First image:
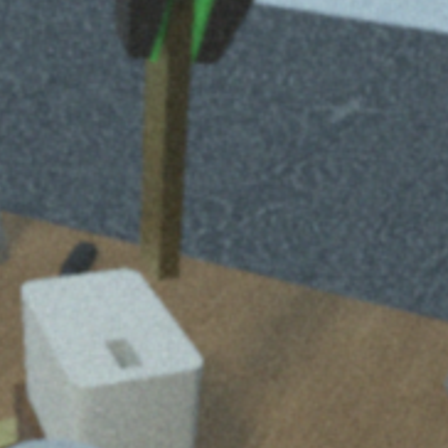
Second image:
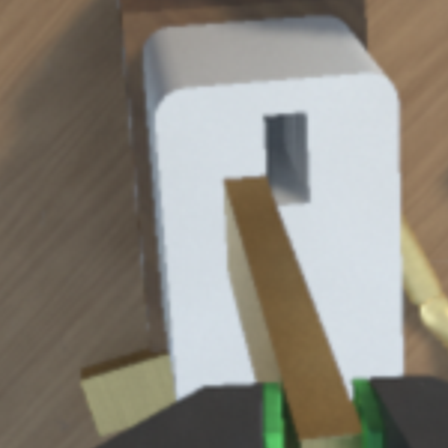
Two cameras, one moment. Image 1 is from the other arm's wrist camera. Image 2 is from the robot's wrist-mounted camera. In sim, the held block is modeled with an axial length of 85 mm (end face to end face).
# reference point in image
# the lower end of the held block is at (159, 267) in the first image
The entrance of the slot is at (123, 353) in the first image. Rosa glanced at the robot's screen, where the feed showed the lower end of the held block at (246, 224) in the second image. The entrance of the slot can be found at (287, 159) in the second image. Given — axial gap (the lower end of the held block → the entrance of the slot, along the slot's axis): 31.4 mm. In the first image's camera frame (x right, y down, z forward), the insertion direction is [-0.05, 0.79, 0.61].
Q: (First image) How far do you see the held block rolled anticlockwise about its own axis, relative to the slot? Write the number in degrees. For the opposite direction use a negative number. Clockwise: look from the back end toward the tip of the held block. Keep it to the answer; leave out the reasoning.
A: -1

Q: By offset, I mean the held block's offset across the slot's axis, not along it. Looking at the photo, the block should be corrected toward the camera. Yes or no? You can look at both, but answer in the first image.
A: Yes

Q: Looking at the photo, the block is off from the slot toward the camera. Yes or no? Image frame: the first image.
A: No

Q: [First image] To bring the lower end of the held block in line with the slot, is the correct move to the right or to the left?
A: Left

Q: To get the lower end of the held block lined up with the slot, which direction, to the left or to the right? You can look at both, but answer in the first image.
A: Left

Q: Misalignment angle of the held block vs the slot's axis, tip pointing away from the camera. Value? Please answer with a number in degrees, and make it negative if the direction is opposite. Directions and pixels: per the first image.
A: -1
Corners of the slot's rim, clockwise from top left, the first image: (103, 341), (126, 337), (144, 365), (120, 369)
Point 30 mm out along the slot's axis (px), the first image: (125, 275)
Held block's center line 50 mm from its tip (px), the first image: (165, 115)
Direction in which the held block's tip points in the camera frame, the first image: [-0.05, 0.80, 0.60]
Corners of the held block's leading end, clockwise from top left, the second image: (222, 178), (265, 174), (269, 270), (227, 274)
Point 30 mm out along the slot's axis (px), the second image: (312, 215)
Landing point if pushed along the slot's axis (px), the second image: (227, 165)
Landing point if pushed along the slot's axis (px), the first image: (155, 348)
